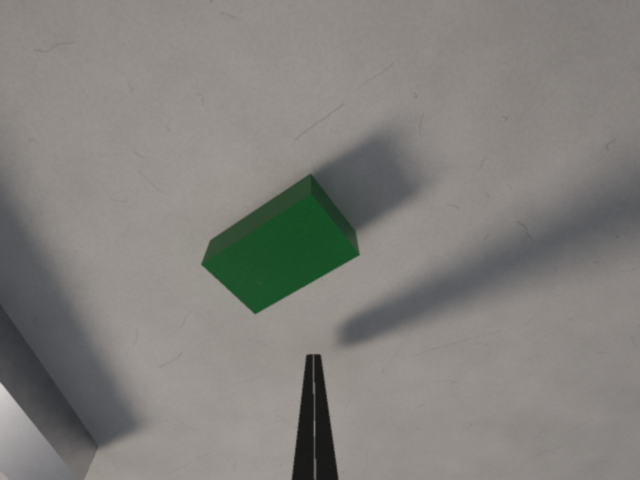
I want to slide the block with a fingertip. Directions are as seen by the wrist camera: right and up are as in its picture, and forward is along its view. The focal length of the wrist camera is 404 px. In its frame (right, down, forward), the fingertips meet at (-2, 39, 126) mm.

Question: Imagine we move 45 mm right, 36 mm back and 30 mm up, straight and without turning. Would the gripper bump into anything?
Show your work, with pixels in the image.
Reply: Path of the gripper's tip: (313, 364) to (511, 280)
Height above the table: 6 mm to 21 mm
Nothing is in the way.
Answer: No

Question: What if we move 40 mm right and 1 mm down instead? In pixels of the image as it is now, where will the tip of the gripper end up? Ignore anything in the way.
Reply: (443, 367)

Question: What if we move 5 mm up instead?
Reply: (315, 347)
